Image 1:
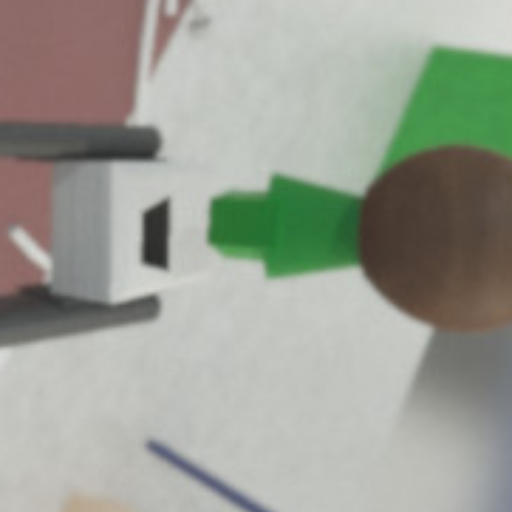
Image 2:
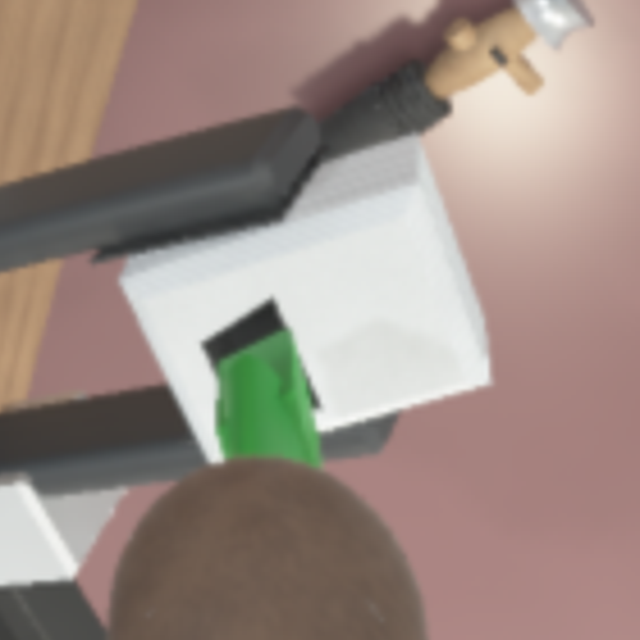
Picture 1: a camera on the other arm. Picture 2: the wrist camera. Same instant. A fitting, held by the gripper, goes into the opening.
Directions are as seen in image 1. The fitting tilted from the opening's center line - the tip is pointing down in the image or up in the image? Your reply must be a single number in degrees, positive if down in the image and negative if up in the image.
1.0
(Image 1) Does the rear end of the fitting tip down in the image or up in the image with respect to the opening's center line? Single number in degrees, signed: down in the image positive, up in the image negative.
-1.0
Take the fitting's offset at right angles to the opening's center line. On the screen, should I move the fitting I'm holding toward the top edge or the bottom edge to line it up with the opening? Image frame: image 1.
bottom
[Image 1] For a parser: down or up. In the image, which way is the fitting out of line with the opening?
up
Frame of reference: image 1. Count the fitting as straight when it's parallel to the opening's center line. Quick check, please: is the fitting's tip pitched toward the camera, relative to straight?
Yes
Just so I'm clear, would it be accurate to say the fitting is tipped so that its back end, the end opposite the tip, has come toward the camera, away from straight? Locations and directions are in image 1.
No
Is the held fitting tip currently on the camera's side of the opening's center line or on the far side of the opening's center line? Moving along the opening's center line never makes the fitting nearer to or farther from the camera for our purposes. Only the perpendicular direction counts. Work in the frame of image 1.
far side
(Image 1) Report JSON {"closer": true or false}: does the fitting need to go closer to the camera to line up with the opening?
{"closer": true}
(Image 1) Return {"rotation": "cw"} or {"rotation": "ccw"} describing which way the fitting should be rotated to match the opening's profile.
{"rotation": "ccw"}
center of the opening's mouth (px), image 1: (156, 236)
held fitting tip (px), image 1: (216, 222)
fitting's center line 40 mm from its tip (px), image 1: (463, 237)
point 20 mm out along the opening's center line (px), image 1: (253, 245)
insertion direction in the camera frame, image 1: [-0.77, -0.02, 0.64]
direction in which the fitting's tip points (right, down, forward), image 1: [-0.83, -0.01, 0.56]
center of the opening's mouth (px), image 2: (257, 367)
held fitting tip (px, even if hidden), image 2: (267, 388)
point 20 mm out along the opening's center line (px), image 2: (238, 473)
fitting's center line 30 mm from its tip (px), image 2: (268, 568)
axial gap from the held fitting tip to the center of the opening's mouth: 10.9 mm
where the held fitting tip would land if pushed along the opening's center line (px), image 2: (276, 334)
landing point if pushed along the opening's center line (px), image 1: (166, 218)
